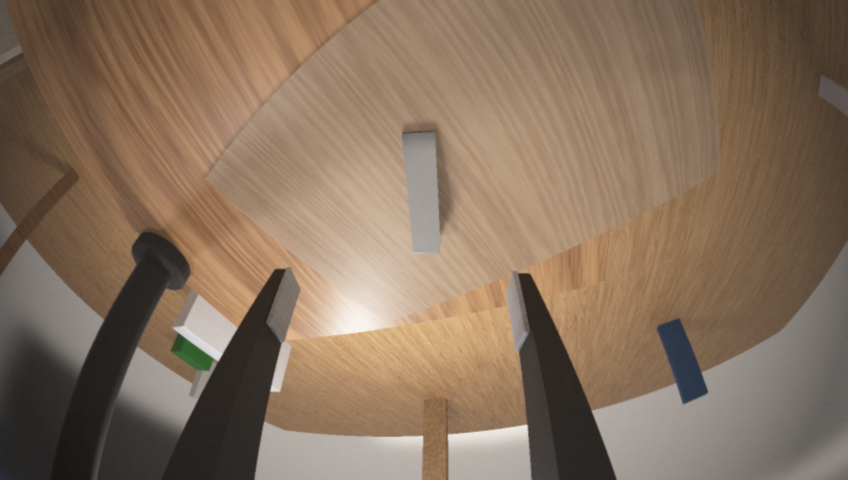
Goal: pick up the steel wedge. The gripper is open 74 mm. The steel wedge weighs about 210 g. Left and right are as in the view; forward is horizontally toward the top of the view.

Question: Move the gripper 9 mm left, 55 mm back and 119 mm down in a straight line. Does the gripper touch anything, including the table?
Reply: No.
